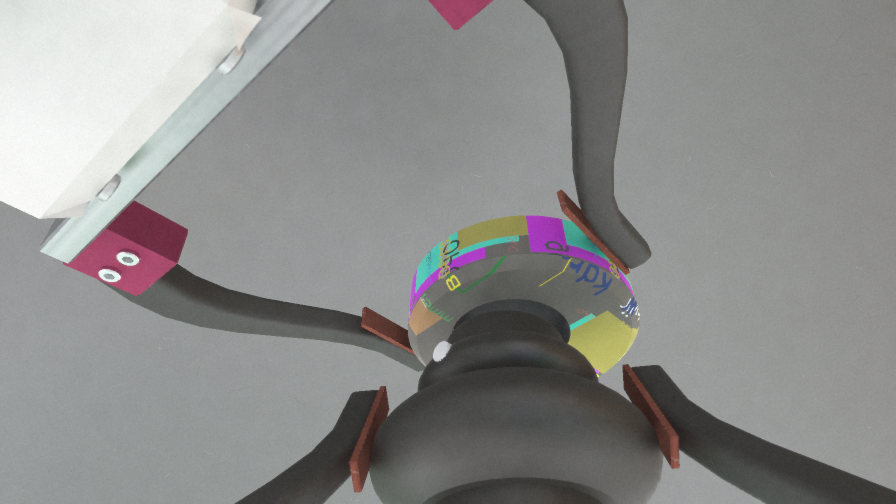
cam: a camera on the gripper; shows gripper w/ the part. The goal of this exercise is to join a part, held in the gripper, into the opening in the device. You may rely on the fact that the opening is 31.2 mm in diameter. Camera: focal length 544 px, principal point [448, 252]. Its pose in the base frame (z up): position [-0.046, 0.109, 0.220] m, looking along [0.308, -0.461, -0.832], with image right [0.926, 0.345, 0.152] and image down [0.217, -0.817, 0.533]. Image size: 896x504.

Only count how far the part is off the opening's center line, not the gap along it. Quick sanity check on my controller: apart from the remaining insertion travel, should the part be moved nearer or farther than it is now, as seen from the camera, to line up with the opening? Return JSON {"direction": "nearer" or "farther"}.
{"direction": "farther"}
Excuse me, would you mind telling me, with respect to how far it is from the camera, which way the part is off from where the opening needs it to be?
Too near the camera
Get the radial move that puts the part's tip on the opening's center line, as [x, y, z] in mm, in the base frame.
[5.7, -6.5, -1.2]
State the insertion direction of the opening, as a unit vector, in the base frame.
[0.08, 0.25, -0.97]
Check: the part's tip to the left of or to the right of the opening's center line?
left
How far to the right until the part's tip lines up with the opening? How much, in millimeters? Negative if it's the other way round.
1.9
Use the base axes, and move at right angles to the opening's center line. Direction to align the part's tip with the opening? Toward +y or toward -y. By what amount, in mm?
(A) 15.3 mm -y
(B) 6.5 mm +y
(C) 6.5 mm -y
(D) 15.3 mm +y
C
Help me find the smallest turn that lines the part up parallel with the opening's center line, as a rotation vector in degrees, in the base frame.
[0, 0, 0]
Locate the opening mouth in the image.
[510, 337]
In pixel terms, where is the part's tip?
[503, 346]
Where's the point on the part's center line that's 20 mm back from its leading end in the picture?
[509, 422]
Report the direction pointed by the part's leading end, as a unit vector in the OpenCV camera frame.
[0.01, -0.69, 0.72]
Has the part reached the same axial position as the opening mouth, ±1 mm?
no
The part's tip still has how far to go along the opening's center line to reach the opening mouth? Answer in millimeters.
8.8 mm
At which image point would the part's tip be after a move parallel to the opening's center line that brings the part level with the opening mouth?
[501, 317]
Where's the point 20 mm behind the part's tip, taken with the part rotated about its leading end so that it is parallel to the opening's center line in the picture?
[509, 423]
